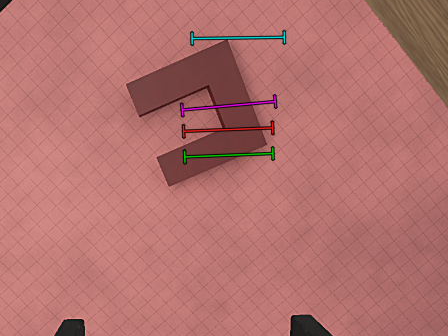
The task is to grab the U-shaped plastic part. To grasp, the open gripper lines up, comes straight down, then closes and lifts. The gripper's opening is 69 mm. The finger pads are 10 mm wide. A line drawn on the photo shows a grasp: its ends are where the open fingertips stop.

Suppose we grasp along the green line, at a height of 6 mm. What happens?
A finger hits the U-shaped plastic part on the way in.
